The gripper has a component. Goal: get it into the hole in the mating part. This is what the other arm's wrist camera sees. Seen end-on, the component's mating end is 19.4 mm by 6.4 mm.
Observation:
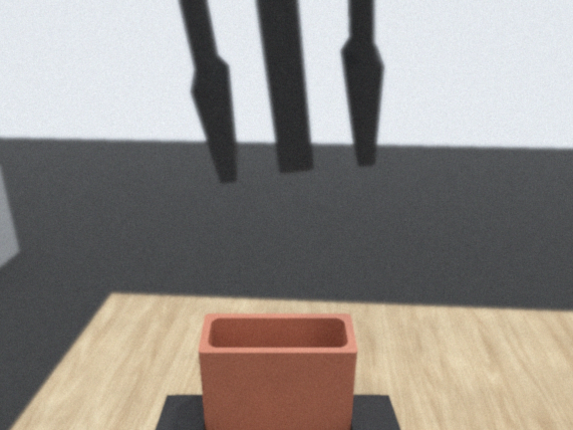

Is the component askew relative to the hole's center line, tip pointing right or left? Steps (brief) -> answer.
Tip at [295, 159]
10 mm back along its center line: [286, 74]
If it were straight, that would be at [297, 66]
The difference has a component of 11.3 px left
At about 9.59 px/mm, that's 11.3 / 9.59 = 1.2 mm
Its tail end leans asin(1.2 / 10) = 7° that way, so its tip points right
Answer: Right
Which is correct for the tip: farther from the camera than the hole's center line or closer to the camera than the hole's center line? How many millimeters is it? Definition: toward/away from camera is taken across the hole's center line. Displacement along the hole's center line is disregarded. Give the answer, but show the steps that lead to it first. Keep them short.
Tip at [295, 159], hole at [277, 332]
Gap along the axis ≈ 29.2 mm
Pushed straight in, it lands at [292, 360]
Its miss has a component of 28.1 px closer to the camera
Scale that way ≈ 4.06 px/mm
Offset = 28.1 / 4.06 = 6.9 mm
Answer: Closer, 6.9 mm
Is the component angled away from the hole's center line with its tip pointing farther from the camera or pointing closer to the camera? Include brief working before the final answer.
If it were straight, the component would be seen about 72° from end-on
It's seen about 58° from end-on
Its tail end leans 72 - 58 = 14° closer to the camera, so its tip points farther from the camera
Answer: Farther
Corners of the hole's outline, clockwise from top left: [211, 317], [343, 317], [349, 347], [206, 347]
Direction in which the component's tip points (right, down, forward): [0.12, 0.69, 0.72]
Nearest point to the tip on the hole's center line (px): [277, 141]
